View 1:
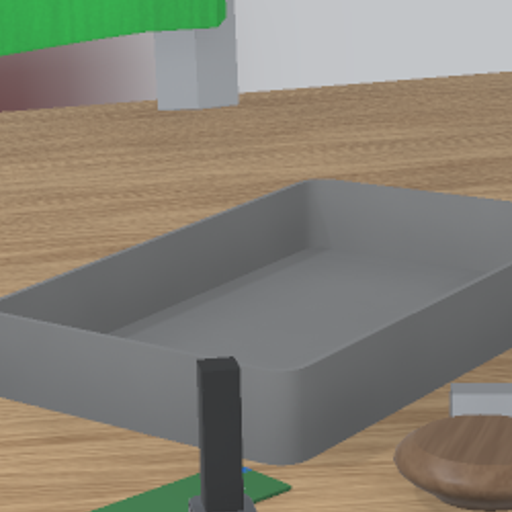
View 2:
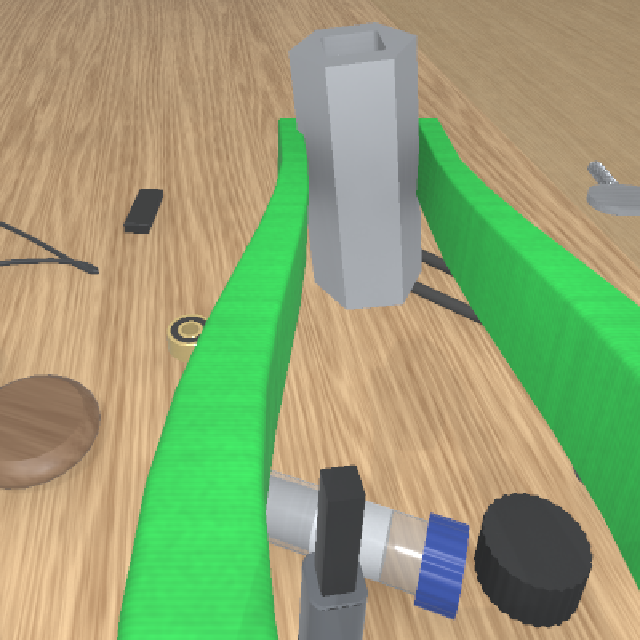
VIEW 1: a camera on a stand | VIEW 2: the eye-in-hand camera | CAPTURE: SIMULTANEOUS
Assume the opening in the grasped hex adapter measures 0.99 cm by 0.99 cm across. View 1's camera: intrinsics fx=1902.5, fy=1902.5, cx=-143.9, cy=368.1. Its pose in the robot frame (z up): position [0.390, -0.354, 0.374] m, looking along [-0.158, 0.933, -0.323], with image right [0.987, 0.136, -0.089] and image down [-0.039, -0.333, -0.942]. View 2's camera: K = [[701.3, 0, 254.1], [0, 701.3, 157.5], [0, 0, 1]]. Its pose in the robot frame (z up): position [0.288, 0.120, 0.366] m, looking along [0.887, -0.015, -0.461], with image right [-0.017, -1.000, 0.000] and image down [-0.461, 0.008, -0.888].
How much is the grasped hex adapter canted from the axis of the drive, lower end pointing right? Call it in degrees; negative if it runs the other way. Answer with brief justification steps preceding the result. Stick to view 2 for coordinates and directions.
Lower end at (367, 277)
30 mm back along its center line: (359, 145)
If it were straight, that would be at (380, 143)
The difference has a component of 20.9 px left
At about 5.61 px/mm, that's 20.9 / 5.61 = 3.7 mm
Its upper end leans asin(3.7 / 30) = 7° that way, so its lower end points right
=> +7
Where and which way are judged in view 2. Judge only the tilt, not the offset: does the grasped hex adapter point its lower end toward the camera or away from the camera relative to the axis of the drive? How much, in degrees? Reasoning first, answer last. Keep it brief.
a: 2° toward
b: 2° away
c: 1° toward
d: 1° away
If it were straight, the grasped hex adapter would be seen about 53° from end-on
It's seen about 51° from end-on
Its upper end leans 53 - 51 = 2° toward the camera, so its lower end points away from the camera
=> b
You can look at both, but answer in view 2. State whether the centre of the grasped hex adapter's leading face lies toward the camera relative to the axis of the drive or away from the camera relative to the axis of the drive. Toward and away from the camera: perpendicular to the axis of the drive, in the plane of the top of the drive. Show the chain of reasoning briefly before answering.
View 2: lower end at (367, 277), drive at (342, 482)
View 1: lower end at (198, 106), drive at (218, 364)
Let g be the gap along the axis, d the offset away from view 2's camera, and s the offset to the right in view 2
s ≈ 1.5 mm
In view 2 it looks 38.0 mm out along the axis: 0.62 g + 0.79 d - 0.01 s = 38.0
In view 1 it looks 60.9 mm out along the axis: 0.94 g - 0.06 d - 0.33 s = 60.9
Solving: g = 65.1 mm, d = -3.0 mm
=> Toward
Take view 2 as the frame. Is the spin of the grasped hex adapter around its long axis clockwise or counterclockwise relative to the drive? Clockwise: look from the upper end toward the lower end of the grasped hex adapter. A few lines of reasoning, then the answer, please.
Across its lower end, its midline runs from (317, 282) to (418, 272)
Matched to the drive, that would run from (318, 287) to (416, 267)
So it's rolled about 8° clockwise
=> Clockwise
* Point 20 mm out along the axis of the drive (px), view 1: (215, 286)
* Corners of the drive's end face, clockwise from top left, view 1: (195, 359), (234, 356), (240, 368), (201, 372)
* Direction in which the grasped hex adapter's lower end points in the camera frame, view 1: [0.08, 0.98, 0.20]
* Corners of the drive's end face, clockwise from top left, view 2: (319, 469), (356, 464), (366, 497), (328, 502)
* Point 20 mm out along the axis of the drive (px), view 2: (347, 425)
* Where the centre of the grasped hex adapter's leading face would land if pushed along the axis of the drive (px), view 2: (347, 493)
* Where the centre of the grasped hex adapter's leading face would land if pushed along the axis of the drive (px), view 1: (206, 365)
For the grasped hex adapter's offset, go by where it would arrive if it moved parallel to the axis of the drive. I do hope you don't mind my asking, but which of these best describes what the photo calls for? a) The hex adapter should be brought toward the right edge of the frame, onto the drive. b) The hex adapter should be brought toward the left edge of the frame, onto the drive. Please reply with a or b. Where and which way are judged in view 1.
a
